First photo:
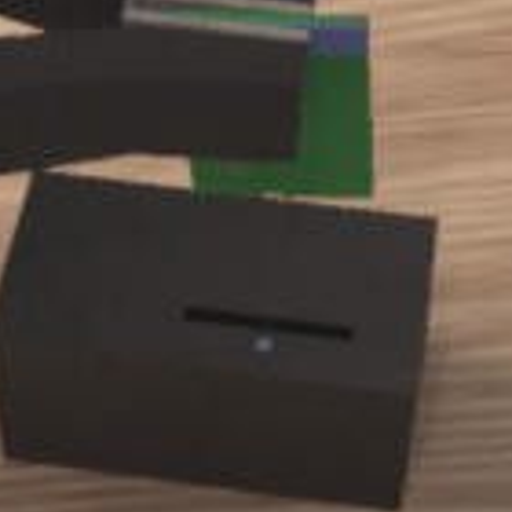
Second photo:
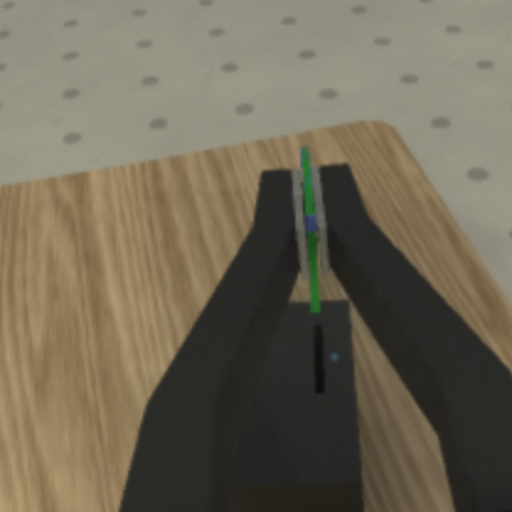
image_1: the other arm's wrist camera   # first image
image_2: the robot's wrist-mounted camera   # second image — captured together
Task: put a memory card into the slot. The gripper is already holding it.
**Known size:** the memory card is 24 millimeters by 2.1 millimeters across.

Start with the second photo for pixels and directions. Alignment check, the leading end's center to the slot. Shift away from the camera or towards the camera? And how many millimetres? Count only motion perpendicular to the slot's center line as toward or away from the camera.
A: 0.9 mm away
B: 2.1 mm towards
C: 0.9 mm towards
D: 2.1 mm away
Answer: B
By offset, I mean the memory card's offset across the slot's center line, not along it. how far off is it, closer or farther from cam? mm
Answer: farther, 2.1 mm
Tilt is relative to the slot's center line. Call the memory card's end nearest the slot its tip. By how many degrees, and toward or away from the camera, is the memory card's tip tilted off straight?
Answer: 4 degrees, away from the camera.
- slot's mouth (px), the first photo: [268, 323]
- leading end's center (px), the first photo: [283, 191]
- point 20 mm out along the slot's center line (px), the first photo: [268, 233]
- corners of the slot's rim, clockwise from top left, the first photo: [186, 306], [354, 327], [351, 341], [182, 320]
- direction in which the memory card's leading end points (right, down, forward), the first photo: [0.08, 0.56, 0.82]
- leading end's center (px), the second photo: [312, 276]
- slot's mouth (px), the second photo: [318, 358]
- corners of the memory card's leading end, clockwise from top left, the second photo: [305, 242], [313, 242], [320, 312], [311, 313]
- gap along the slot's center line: 29.0 mm
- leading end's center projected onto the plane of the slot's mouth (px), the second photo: [318, 352]
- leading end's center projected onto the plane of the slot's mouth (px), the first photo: [282, 325]
